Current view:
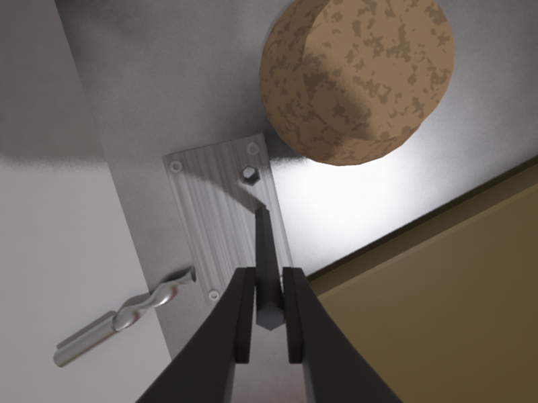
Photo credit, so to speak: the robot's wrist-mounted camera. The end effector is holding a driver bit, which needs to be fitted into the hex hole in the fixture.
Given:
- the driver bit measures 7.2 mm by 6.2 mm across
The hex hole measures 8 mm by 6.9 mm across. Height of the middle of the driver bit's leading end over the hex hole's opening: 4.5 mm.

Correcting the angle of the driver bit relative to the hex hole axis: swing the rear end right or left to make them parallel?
left
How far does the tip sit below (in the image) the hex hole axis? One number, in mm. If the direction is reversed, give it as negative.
16.2
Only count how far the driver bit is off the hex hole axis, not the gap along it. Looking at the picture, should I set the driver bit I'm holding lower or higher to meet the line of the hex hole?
higher
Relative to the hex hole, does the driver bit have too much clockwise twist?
Yes.
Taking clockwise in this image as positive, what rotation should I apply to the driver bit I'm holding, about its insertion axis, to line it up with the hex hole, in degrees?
-13°
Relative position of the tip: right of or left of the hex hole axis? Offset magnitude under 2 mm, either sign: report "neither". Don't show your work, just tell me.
right
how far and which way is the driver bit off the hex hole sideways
5.3 mm right
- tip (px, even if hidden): [262, 214]
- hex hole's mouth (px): [250, 175]
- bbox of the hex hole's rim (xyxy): [241, 167, 258, 184]
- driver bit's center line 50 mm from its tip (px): [265, 261]
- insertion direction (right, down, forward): [0.00, -0.24, 0.97]
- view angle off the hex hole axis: 10°
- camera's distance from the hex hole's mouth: 15.0 cm
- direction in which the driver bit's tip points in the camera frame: [-0.04, -0.24, 0.97]
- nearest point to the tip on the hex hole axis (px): [249, 177]
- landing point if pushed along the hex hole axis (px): [262, 211]
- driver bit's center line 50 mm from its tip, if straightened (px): [258, 261]
